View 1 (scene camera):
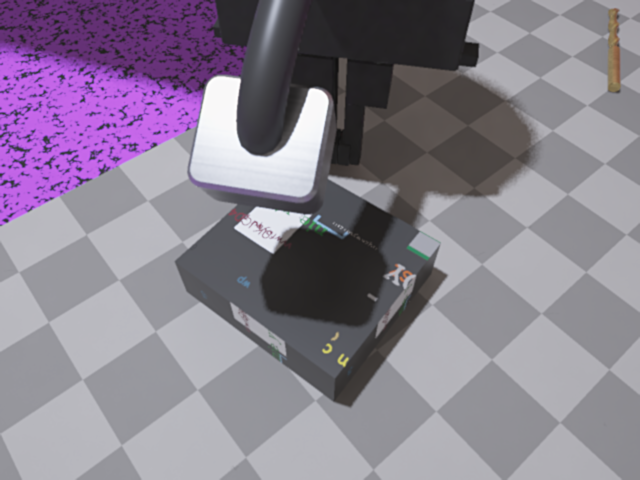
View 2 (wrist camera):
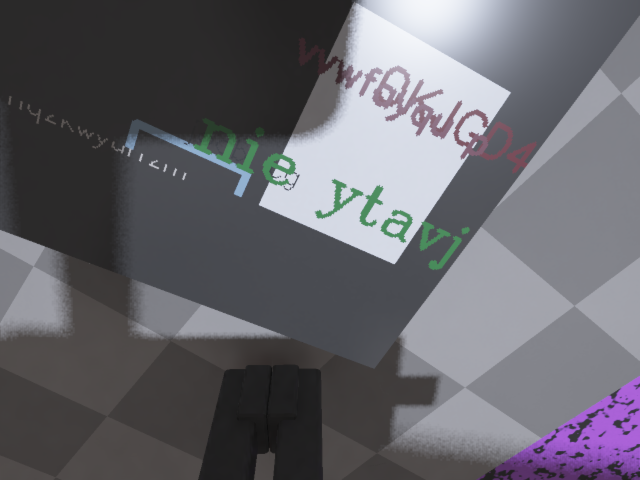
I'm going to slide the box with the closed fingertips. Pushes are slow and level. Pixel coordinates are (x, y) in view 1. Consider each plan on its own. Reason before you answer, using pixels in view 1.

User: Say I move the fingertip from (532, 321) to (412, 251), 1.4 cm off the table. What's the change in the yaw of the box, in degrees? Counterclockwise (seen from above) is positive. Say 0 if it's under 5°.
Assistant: Center of mass: (309, 268)
Looking along the push, its line passes 3.4 cm right of the center of mass.
Pushing on the right turns it counterclockwise.
Answer: 14

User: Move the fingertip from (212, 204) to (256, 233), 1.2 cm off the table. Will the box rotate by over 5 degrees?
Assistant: Center of mass: (309, 268)
The line of the push goes through the center of mass.
That leaves almost no lever to turn it.
Answer: No.

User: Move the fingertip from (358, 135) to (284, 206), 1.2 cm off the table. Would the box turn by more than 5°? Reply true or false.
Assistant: Center of mass: (309, 268)
Looking along the push, its line passes 3.2 cm right of the center of mass.
Pushing on the right turns it counterclockwise.
Answer: true

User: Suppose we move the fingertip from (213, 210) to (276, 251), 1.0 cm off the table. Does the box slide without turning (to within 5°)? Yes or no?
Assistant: Center of mass: (309, 268)
Looking along the push, its line passes 0.1 cm right of the center of mass.
That leaves almost no lever to turn it.
Answer: Yes

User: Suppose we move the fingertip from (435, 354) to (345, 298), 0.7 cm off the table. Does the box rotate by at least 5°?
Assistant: Center of mass: (309, 268)
The line of the push goes through the center of mass.
That leaves almost no lever to turn it.
Answer: No.
